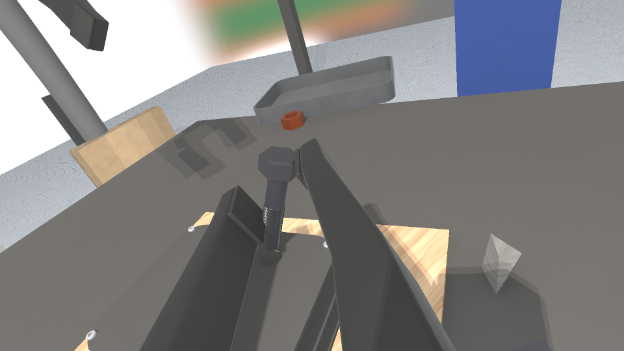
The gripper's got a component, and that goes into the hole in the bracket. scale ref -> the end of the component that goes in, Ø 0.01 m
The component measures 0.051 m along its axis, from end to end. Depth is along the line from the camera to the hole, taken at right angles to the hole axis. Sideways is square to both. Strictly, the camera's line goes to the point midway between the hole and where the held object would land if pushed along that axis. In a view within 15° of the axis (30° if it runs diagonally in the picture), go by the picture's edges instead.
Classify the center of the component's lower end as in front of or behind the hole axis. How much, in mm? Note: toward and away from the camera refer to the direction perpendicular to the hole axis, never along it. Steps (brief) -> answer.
Tip at [269, 245], hole at [270, 256]
Gap along the axis ≈ 3.3 mm
Pushed straight in, it lands at [271, 249]
Its miss has a component of 5.4 px away from the viewer
Scale that way ≈ 1.33 px/mm
Offset = 5.4 / 1.33 = 4.1 mm
Answer: behind, 4.1 mm

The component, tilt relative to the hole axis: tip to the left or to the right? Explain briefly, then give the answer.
Tip at [269, 245]
50 mm back along its center line: [280, 155]
If it were straight, that would be at [228, 159]
The difference has a component of 47.9 px to the right
At about 2.43 px/mm, that's 47.9 / 2.43 = 19.7 mm
Its top leans asin(19.7 / 50) = 23° that way, so its tip points to the left
Answer: left

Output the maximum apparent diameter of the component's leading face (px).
19 px

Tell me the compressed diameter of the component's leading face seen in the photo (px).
13 px

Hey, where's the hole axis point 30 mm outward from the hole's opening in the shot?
[248, 209]

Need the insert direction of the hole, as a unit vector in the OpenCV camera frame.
[0.27, 0.82, 0.51]

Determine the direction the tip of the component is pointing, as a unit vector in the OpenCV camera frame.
[-0.16, 0.86, 0.49]

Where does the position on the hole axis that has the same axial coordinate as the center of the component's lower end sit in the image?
[268, 251]

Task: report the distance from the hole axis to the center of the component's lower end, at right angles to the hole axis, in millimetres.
4.4 mm
